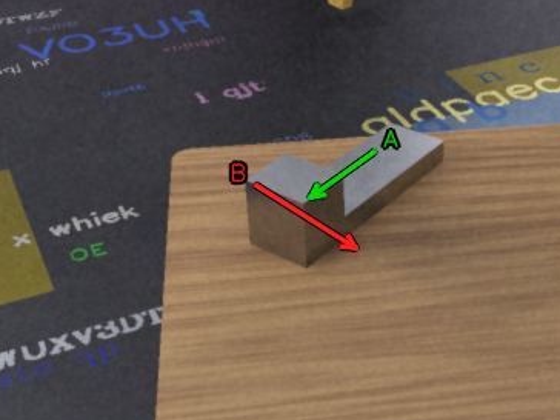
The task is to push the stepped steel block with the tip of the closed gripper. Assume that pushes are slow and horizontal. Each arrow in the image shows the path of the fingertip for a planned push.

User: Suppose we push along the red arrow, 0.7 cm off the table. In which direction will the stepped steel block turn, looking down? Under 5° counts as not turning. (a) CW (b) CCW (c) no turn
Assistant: b
